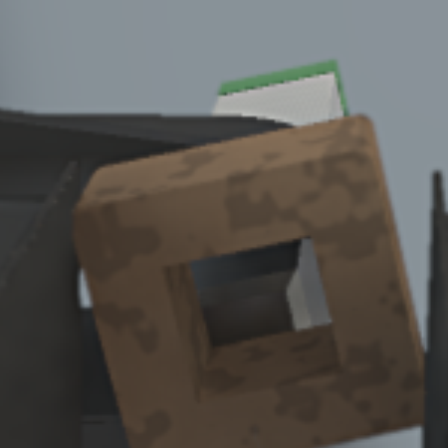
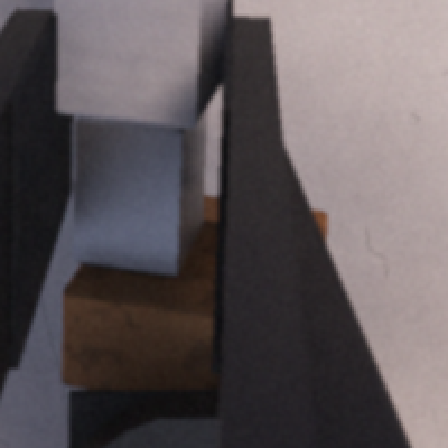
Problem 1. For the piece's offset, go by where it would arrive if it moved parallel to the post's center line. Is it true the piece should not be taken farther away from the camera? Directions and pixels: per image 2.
Yes
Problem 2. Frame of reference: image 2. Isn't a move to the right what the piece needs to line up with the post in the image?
No
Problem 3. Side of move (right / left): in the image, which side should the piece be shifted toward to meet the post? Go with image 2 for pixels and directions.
Left
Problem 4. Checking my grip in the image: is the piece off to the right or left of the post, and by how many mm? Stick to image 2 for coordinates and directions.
Right, 6.7 mm
